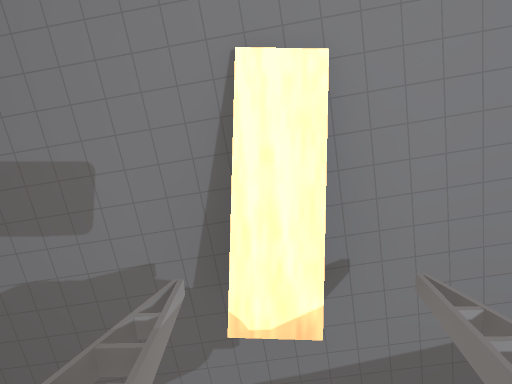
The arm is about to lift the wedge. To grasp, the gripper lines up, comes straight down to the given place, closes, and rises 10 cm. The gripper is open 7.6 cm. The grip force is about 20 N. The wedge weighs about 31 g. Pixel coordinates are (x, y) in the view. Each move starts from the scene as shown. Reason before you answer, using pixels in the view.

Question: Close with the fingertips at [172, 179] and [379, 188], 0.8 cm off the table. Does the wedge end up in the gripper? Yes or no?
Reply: Way in: clear.
The fingers overlap it by 1.0 cm from their tips.
Width at the pads: 3.2 cm
Once gripped, the pads press on it head-on.
Weight: about 31 g
Center of mass: [276, 222], 1.4 cm horizontally from the middle of where it's gripped
The pads can hold that.
Answer: Yes

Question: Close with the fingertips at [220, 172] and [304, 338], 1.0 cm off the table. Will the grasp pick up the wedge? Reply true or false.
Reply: Way in: clear.
The fingers overlap it by 2.0 cm from their tips.
They meet a corner or a slope.
That's too steep for friction to hold.
Answer: false

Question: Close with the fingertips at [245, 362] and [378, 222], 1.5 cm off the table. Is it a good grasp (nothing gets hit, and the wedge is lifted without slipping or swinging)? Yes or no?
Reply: Way in: clear.
The fingers overlap it by 1.5 cm from their tips.
They meet a corner or a slope.
That's too steep for friction to hold.
Answer: No

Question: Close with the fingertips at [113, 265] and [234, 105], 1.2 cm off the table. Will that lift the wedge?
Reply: Way in: clear.
Between the pads: nothing. They close 0.2 cm short of it.
Answer: No

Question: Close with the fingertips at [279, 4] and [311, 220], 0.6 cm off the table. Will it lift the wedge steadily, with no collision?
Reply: Way in: a finger hits the wedge at [310, 245].
Answer: No
